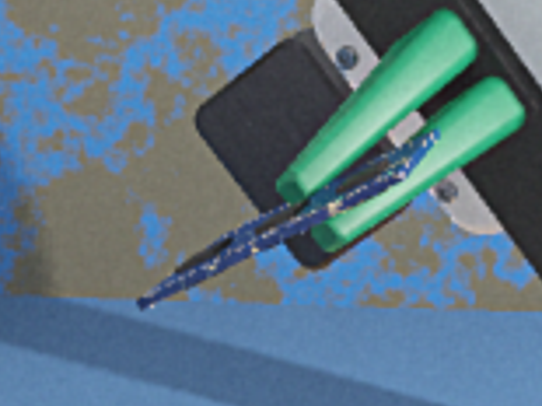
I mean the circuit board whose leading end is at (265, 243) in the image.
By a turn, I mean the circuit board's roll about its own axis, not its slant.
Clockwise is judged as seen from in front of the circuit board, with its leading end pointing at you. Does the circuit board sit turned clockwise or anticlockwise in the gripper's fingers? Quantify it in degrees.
clockwise, 10.0 deg

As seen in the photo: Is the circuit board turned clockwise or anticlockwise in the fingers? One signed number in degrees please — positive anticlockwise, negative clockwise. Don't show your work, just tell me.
-10.0

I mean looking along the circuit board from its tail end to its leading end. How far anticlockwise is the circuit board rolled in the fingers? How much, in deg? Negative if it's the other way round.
10.0

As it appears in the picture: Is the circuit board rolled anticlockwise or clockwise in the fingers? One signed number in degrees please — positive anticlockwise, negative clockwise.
-10.0
